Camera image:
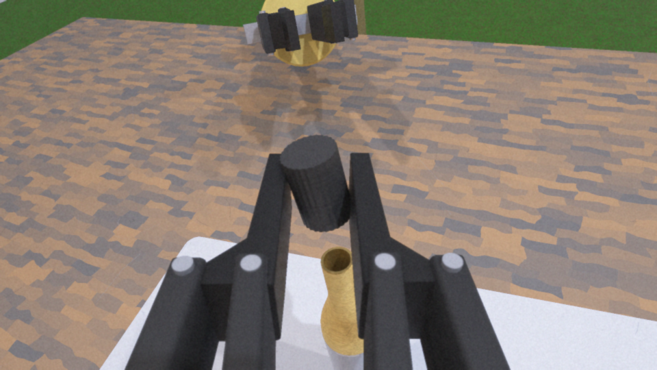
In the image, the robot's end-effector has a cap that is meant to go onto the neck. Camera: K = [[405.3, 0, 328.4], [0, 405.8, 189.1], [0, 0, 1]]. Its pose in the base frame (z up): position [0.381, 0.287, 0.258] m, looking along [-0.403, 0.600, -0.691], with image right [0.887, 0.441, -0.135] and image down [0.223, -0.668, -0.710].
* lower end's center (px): (327, 213)
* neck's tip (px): (337, 259)
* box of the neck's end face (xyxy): [320, 246, 353, 274]
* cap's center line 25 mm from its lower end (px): (308, 152)
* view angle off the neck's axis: 36.4°
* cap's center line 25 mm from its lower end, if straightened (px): (315, 155)
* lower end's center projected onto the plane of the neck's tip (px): (337, 259)

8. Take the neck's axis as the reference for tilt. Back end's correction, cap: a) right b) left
a

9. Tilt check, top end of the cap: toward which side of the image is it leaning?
Left

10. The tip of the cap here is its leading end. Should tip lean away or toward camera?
away

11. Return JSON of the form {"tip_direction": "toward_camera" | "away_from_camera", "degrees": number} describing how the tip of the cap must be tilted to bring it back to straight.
{"tip_direction": "away_from_camera", "degrees": 5.8}

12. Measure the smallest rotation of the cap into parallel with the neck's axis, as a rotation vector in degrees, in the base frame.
[2, 7, 0]

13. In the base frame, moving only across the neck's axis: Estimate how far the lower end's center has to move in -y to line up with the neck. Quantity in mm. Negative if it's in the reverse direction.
0

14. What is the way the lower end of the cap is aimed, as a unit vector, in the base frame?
[0.12, -0.04, -0.99]
